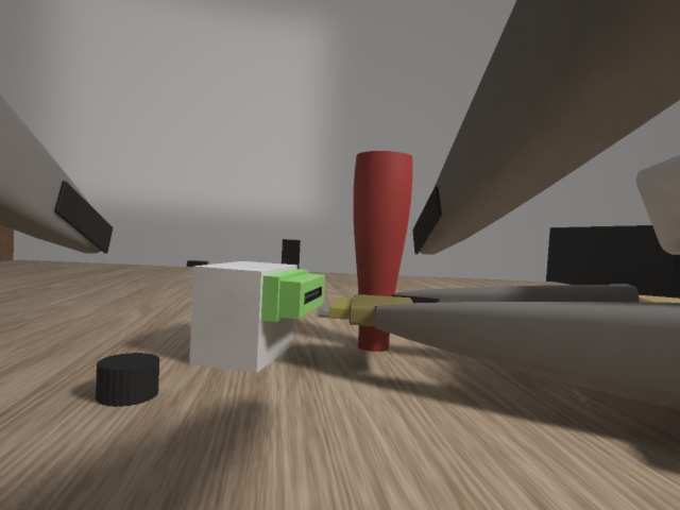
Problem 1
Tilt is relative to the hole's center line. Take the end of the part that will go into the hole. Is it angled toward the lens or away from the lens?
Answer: Toward the lens
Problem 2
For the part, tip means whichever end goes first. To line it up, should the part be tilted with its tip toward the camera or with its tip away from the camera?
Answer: Tilt it 7° with its tip away from the camera.
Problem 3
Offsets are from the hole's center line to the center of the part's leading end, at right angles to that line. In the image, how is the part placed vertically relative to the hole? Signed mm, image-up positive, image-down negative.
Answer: -5.5 mm
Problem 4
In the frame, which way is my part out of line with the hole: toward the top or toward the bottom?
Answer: bottom
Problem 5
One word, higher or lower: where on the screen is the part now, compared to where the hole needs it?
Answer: lower
